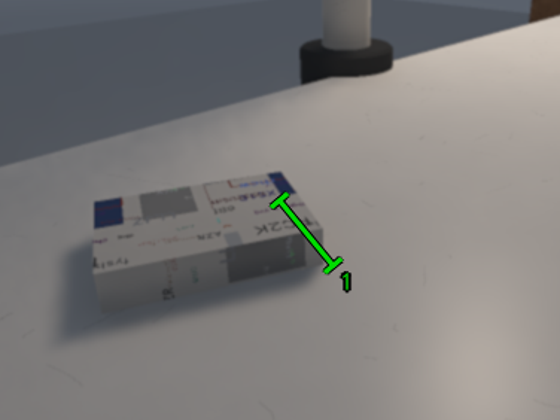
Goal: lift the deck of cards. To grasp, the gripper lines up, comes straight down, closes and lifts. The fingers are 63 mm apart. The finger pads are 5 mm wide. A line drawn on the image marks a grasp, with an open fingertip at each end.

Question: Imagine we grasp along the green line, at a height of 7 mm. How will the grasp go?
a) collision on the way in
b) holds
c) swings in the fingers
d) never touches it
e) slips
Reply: a
